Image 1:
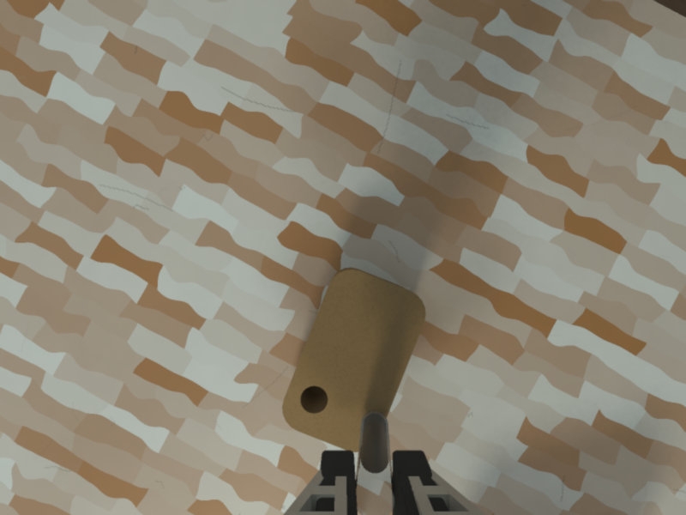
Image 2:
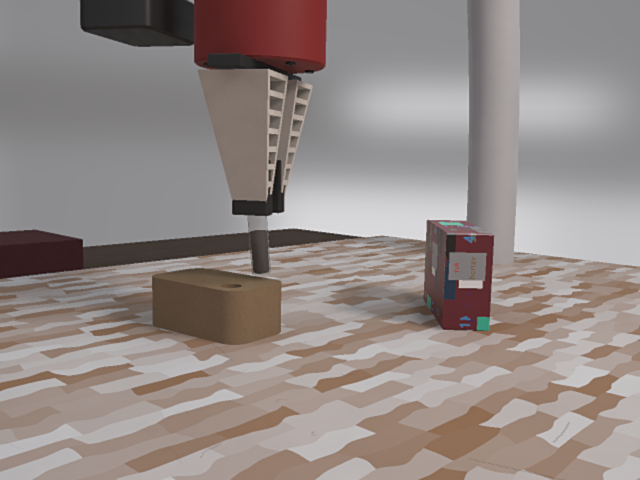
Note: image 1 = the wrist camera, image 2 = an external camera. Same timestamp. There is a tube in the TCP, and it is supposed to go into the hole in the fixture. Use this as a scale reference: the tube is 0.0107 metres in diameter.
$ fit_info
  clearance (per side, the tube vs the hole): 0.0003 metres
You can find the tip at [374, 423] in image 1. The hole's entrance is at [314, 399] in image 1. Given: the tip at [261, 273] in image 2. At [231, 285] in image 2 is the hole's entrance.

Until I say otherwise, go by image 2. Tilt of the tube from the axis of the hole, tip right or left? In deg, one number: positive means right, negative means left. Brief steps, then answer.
Tip at [261, 273]
30 mm back along its center line: [257, 220]
If it were straight, that would be at [262, 219]
The difference has a component of 4.6 px left
At about 1.82 px/mm, that's 4.6 / 1.82 = 2.5 mm
Its rear end leans asin(2.5 / 30) = 5° that way, so its tip points right
So: 5
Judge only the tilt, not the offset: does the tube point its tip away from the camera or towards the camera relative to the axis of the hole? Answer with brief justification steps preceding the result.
If it were straight, the tube would be seen about 80° from end-on
It's seen about 75° from end-on
Its rear end leans 80 - 75 = 5° towards the camera, so its tip points away from the camera
So: away
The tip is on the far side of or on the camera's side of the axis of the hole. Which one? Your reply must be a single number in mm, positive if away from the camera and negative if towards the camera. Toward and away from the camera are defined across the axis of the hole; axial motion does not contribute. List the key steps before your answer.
Image 2: tip at [261, 273], hole at [231, 285]
Image 1: tip at [374, 423], hole at [314, 399]
Let g be the gap along the axis, d the offset away from image 2's camera, and s the offset to the right in image 2
s ≈ 16.3 mm
In image 2 it looks 7.0 mm out along the axis: 0.98 g + 0.19 d = 7.0
In image 1 it looks 25.6 mm across the axis (right is positive): 0.84 d + 0.54 s = 25.6
Solving: g = 3.3 mm, d = 20.0 mm
So: 20.0
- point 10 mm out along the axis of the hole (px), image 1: [311, 411]
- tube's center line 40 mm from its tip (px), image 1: [374, 494]
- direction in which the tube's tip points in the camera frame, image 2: [0.05, 0.98, 0.21]
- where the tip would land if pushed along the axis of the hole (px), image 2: [261, 279]
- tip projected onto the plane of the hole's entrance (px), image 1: [373, 419]
